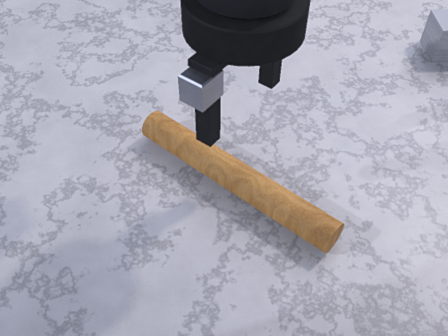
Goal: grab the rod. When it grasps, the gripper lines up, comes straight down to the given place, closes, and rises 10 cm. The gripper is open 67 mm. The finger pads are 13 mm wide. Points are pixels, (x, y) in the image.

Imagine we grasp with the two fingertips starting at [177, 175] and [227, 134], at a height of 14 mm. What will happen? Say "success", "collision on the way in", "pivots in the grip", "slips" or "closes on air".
success
